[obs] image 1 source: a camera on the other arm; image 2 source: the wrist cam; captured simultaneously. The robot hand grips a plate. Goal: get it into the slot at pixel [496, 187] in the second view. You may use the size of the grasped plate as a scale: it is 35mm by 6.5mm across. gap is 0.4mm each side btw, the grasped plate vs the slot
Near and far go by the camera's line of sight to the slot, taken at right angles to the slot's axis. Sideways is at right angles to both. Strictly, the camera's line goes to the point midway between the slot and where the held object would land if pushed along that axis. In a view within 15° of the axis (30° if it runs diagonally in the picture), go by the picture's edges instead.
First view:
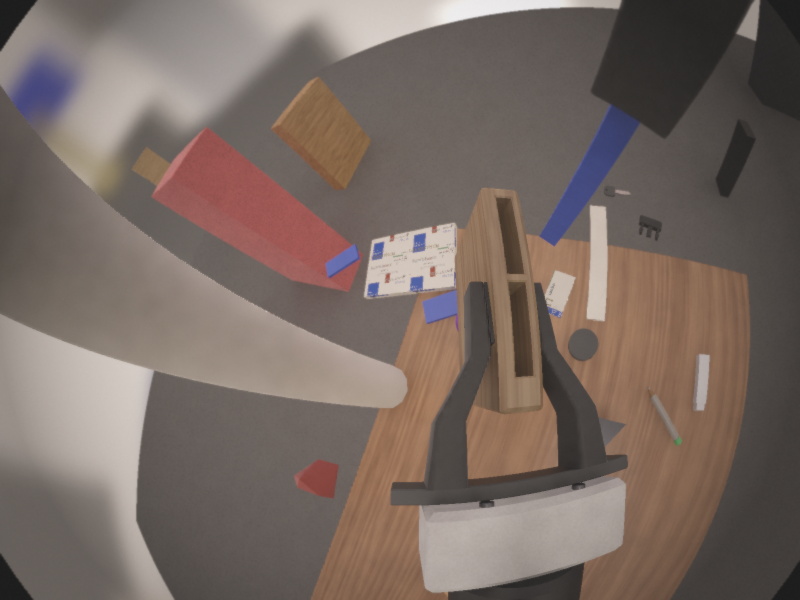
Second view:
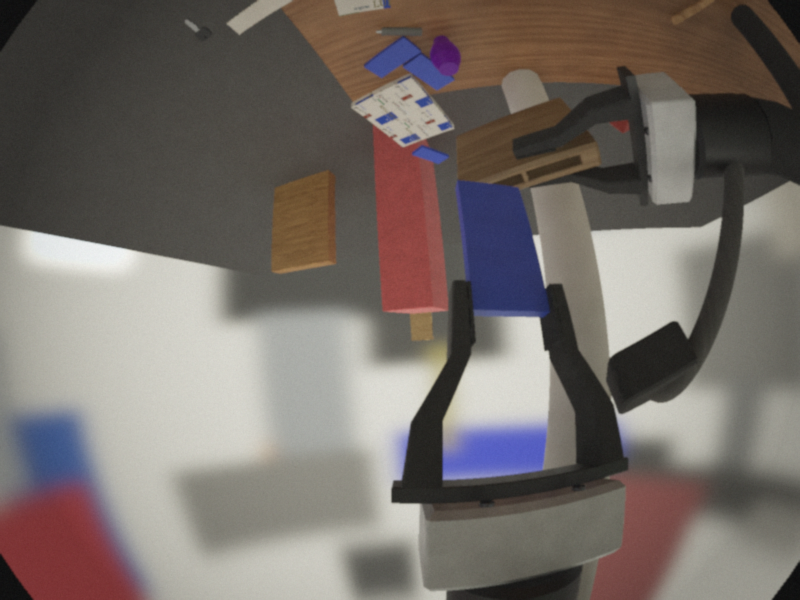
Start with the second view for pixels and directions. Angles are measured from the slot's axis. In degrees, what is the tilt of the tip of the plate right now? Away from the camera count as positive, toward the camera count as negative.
-7.1°
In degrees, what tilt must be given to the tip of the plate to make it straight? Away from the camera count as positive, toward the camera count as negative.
+7.1°
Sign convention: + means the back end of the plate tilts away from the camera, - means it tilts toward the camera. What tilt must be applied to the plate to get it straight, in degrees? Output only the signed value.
-7.1
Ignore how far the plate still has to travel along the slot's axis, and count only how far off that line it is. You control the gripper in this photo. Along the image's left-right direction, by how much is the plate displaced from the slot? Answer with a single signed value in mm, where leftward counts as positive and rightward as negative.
+5.4 mm
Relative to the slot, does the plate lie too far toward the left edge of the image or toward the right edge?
It lies too far toward the left edge.
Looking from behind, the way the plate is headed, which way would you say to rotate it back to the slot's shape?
Counterclockwise.
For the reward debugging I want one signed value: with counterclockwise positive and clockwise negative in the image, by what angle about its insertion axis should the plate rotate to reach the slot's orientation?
37.5°
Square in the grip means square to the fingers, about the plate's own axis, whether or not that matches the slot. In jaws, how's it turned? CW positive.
+2.5°
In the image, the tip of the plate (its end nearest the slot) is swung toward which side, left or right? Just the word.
left
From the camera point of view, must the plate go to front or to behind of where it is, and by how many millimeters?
To behind, 15.5 mm
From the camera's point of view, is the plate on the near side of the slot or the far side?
The near side.
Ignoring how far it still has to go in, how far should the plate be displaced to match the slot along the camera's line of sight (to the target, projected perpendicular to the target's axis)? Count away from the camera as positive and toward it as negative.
+15.5 mm
